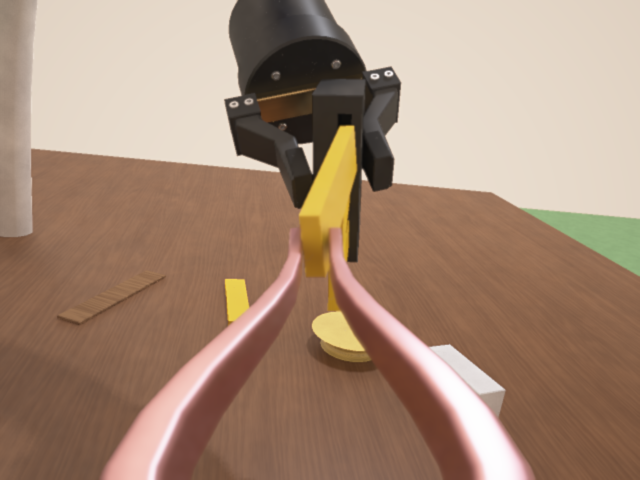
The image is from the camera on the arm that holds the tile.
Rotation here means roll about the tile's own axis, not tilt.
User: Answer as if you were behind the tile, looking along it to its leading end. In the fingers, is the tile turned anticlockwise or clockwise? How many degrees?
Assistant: anticlockwise, 5°
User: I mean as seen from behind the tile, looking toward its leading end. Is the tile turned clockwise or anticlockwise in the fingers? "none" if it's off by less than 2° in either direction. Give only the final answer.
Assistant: anticlockwise
